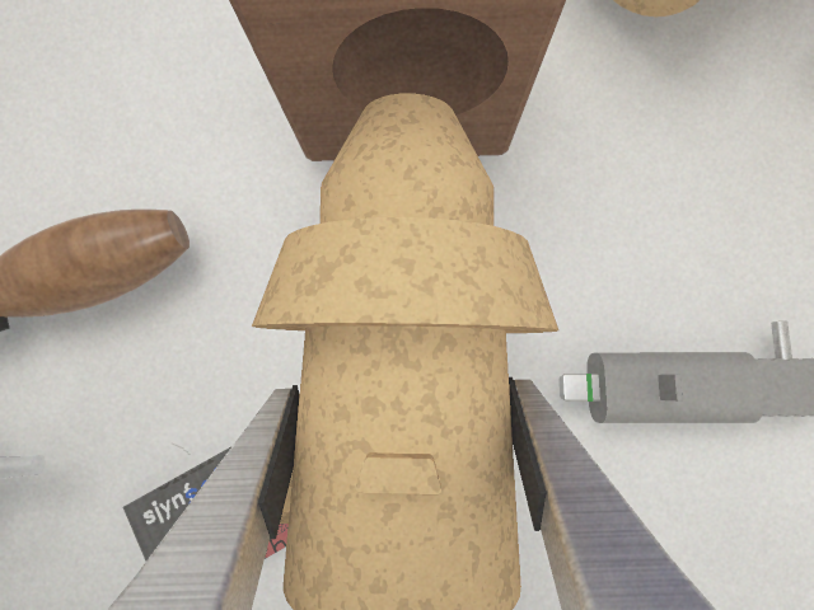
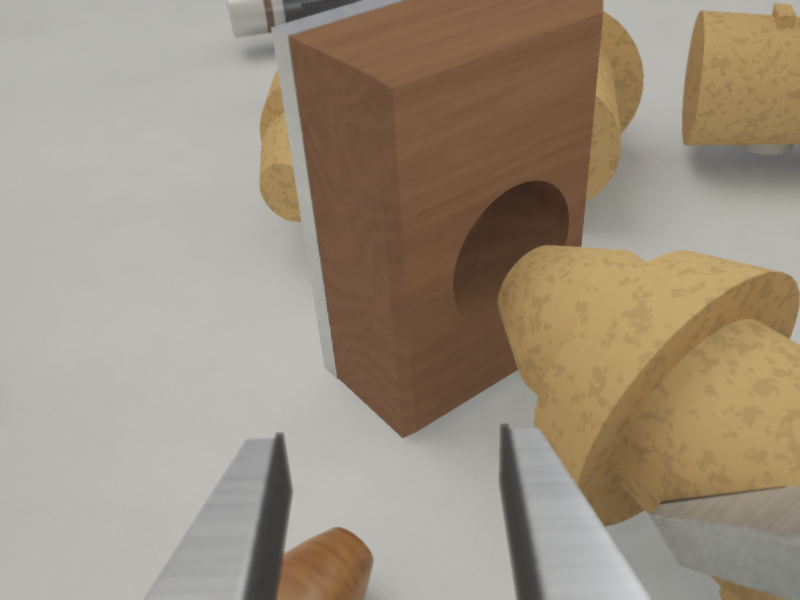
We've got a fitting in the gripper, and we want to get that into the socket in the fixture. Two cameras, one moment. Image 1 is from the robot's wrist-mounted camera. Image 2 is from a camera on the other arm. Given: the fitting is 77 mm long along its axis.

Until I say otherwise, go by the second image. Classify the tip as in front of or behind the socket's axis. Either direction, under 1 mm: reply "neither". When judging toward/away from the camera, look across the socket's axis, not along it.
neither
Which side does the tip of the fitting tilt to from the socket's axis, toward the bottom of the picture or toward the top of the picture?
Up
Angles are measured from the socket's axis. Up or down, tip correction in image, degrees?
Down 5°
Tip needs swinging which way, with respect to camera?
Away from the camera.
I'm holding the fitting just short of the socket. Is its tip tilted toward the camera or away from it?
Toward the camera.
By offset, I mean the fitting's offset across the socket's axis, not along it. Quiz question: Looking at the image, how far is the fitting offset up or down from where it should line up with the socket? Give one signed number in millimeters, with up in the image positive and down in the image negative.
-3 mm
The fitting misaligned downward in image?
Yes
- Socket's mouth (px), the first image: (420, 74)
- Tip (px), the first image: (408, 117)
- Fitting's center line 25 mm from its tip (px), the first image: (406, 257)
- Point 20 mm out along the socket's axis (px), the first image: (423, 183)
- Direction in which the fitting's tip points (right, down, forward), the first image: [0.01, -1.00, 0.08]
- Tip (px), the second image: (530, 282)
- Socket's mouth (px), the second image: (513, 255)
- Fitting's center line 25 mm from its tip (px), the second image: (632, 361)
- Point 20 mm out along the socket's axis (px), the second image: (593, 303)
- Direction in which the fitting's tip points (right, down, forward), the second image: [-0.58, -0.54, 0.62]
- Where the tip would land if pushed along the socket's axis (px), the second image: (504, 266)
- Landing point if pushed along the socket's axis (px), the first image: (407, 81)
